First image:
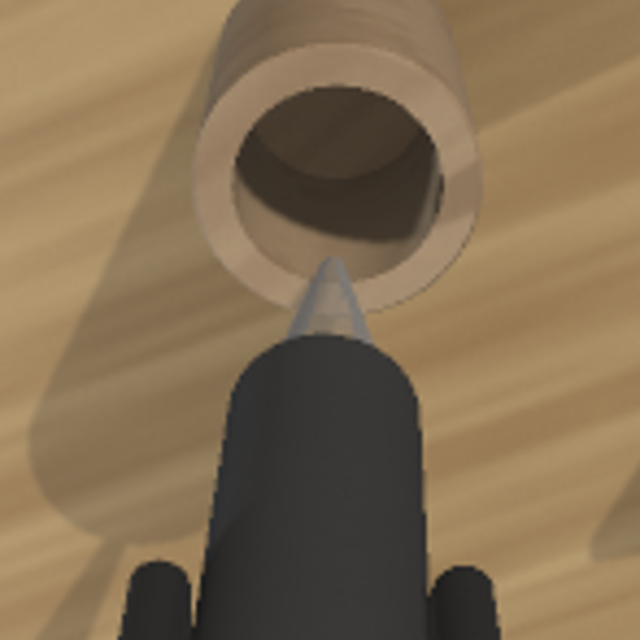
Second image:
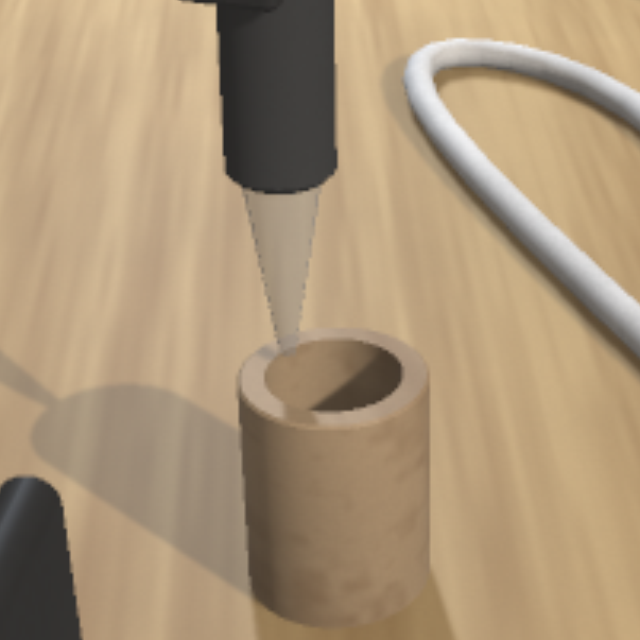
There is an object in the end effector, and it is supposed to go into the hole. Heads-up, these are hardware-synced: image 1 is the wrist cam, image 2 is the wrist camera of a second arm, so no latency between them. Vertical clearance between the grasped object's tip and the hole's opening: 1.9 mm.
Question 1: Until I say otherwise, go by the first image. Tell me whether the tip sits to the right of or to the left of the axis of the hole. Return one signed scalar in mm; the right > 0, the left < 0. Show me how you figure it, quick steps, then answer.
Tip at [332, 266], hole at [337, 187]
Gap along the axis ≈ 1.9 mm
Pushed straight in, it lands at [332, 257]
Its miss has a component of 5.6 px to the left
Scale that way ≈ 11.75 px/mm
Offset = 5.6 / 11.75 = 0.5 mm
Answer: -0.5

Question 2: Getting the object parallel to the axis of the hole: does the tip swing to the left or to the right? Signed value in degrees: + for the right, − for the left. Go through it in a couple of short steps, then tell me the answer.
Tip at [332, 266]
30 mm back along its center line: [322, 447]
If it were straight, that would be at [332, 447]
The difference has a component of 10.2 px to the left
At about 14.61 px/mm, that's 10.2 / 14.61 = 0.7 mm
Its back end leans asin(0.7 / 30) = 1° that way, so its tip points to the right
Answer: -1

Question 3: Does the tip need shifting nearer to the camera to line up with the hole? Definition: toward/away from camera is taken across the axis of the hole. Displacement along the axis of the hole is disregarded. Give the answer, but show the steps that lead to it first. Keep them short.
The first image: tip at [332, 266], hole at [337, 187]
The second image: tip at [287, 352], hole at [333, 374]
Let g be the gap along the axis, d the offset away from the first image's camera, and s the offset to the right in the first image
s ≈ -0.5 mm
In the first image it looks 6.7 mm out along the axis: 0.37 g + 0.93 d = 6.7
In the second image it looks 3.0 mm out along the axis: 0.85 g + 0.19 d - 0.49 s = 3.0
Solving: g = 1.8 mm, d = 6.5 mm
Answer: yes

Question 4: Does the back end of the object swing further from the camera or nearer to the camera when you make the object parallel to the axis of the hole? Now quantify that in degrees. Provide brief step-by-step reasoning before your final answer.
If it were straight, the object would be seen about 24° from end-on
It's seen about 24° from end-on
Its back end leans 24 - 24 = 0°
Answer: 0°
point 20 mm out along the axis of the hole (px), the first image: [338, 288]
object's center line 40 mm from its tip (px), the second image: [277, 59]
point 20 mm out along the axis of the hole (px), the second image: [329, 236]
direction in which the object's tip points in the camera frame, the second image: [-0.04, 0.89, 0.45]
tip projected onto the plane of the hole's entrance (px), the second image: [288, 364]
